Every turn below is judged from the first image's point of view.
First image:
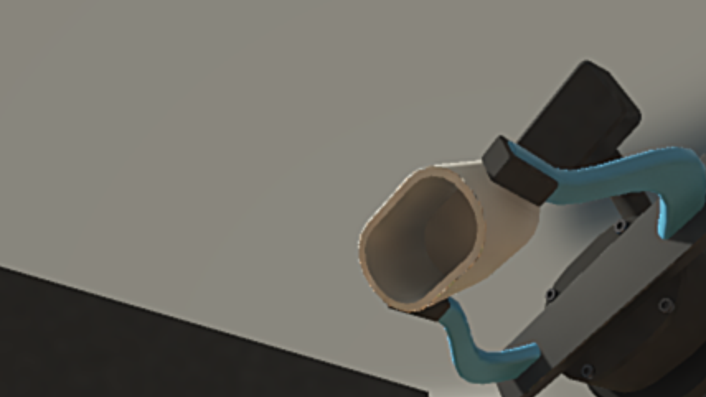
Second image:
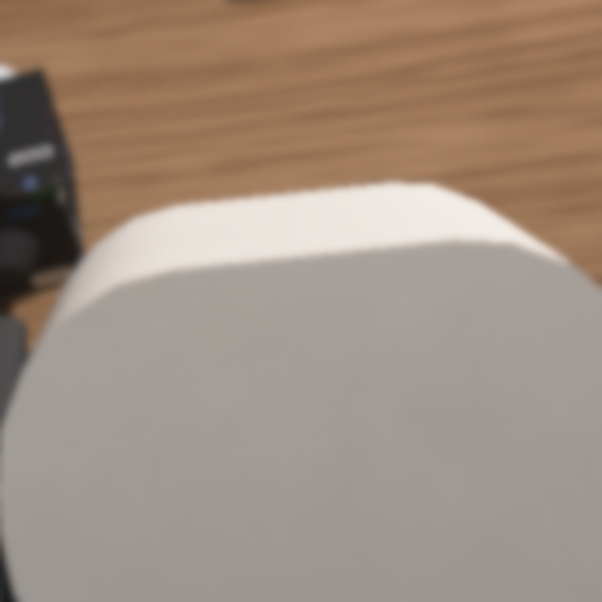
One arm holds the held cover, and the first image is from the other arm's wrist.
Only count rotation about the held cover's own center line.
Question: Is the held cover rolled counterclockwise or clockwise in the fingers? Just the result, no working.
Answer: Clockwise
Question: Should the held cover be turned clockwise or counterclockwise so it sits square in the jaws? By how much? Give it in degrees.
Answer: Counterclockwise, 6°
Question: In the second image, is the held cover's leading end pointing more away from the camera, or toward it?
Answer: Away
